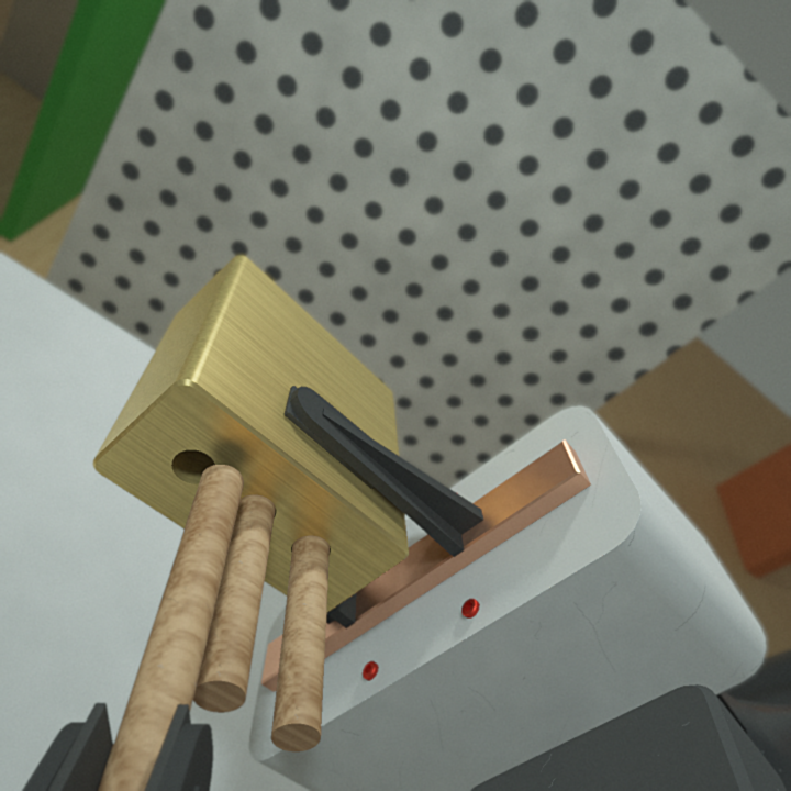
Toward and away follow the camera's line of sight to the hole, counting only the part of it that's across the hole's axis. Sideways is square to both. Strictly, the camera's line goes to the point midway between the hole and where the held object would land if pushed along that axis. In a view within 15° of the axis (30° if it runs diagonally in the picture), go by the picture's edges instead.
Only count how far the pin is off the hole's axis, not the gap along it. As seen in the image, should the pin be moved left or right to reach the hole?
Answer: Left

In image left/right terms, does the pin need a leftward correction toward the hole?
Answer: Yes
